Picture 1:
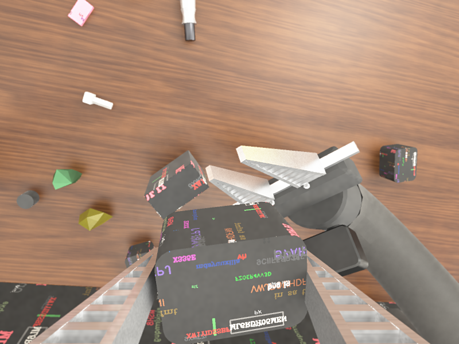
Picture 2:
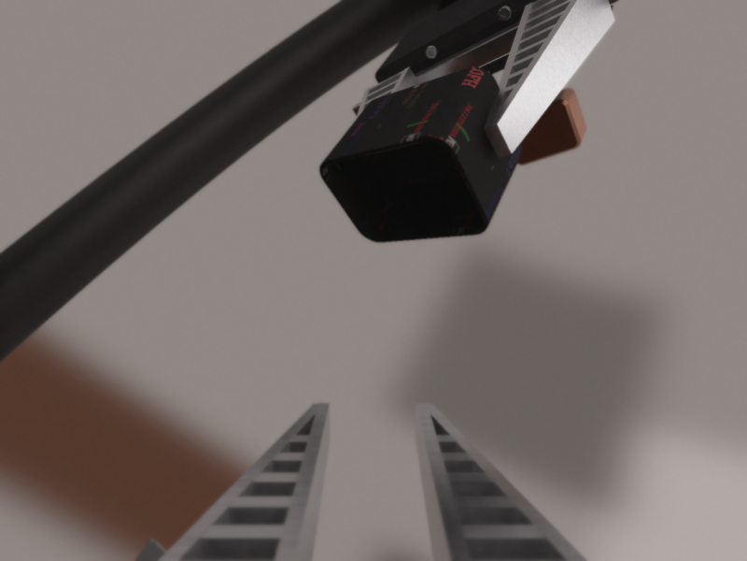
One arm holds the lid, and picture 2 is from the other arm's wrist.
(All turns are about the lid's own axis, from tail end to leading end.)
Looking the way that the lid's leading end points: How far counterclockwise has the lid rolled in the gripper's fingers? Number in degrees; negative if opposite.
4
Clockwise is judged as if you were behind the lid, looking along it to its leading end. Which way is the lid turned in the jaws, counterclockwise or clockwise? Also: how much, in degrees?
4 deg counterclockwise
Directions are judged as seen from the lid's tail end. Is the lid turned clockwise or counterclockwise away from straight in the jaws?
Counterclockwise
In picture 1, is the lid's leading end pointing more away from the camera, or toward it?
Away
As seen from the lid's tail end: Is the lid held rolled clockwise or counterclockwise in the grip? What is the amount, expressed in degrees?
4 deg counterclockwise
